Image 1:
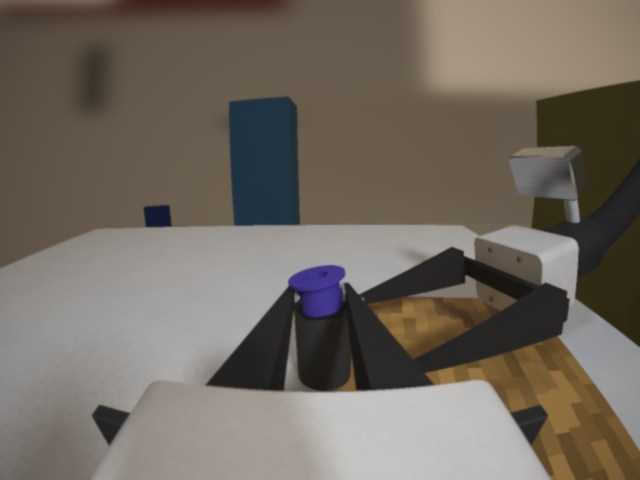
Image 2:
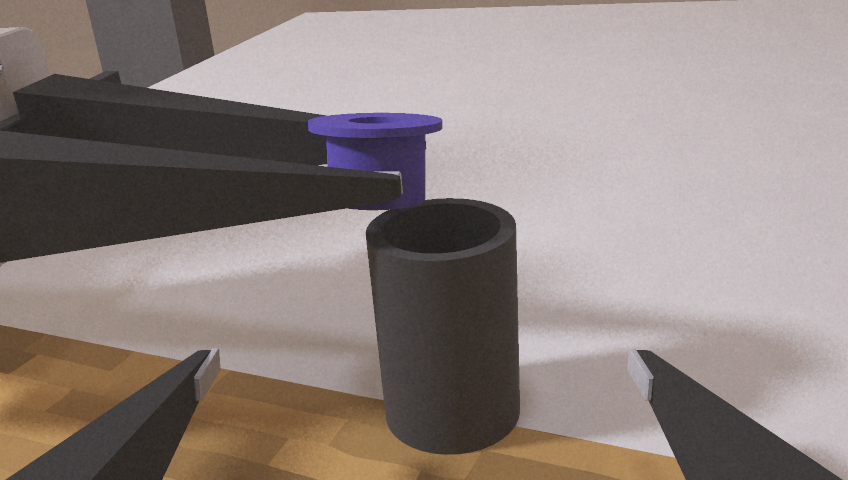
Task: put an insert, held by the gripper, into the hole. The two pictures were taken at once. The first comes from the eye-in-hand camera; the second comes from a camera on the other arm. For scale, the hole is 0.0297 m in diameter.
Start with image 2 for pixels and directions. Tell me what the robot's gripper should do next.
Swing the insert's back end 4.1° left and 9.6° closer to the camera, pivoting on its lower end. Shift the insert 15.1 mm right and 4.0 mm closer to the camera. Then guide it straight in.
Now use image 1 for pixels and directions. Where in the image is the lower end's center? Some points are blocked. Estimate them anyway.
(323, 306)
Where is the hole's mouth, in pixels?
(323, 305)
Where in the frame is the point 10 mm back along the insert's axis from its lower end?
(319, 291)
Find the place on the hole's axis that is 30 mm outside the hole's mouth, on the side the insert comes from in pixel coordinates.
(322, 260)
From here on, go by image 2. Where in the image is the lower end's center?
(377, 199)
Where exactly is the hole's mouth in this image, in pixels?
(440, 226)
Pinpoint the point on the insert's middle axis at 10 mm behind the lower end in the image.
(376, 159)
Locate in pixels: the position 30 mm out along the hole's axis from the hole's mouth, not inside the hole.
(432, 109)
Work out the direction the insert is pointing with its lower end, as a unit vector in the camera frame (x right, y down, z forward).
[0.00, 0.96, 0.26]
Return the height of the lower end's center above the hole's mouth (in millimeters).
7.1
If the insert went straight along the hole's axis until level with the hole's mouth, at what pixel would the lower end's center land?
(379, 225)
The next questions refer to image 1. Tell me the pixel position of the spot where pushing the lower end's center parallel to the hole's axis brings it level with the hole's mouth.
(323, 317)
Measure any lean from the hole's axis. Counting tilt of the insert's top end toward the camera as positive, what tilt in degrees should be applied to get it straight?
1.7°
